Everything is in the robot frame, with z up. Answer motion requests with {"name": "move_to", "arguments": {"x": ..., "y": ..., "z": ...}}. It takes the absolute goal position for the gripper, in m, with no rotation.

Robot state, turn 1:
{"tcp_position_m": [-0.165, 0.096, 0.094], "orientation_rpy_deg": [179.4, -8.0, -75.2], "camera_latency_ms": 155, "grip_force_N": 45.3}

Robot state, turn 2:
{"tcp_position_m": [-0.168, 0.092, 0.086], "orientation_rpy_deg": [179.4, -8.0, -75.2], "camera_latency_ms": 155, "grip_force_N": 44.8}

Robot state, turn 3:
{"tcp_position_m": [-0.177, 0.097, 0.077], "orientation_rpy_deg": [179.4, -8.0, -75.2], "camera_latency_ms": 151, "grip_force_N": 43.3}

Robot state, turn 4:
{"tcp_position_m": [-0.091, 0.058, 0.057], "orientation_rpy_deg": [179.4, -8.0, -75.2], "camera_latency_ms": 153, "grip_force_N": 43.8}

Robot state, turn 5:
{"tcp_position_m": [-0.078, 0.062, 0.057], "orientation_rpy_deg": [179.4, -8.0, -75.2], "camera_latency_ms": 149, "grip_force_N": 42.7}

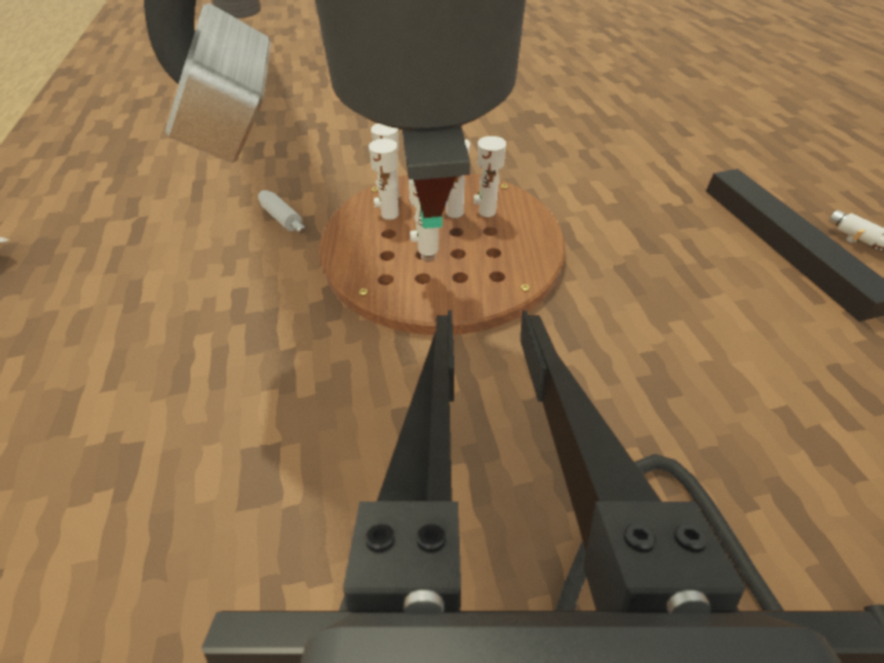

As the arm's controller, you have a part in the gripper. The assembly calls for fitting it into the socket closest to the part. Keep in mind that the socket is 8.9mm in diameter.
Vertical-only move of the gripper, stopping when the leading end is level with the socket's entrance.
{"name": "move_to", "arguments": {"x": -0.078, "y": 0.062, "z": 0.045}}

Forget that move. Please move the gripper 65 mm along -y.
{"name": "move_to", "arguments": {"x": -0.078, "y": -0.003, "z": 0.057}}

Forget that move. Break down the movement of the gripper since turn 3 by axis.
[0.099, -0.035, -0.020]
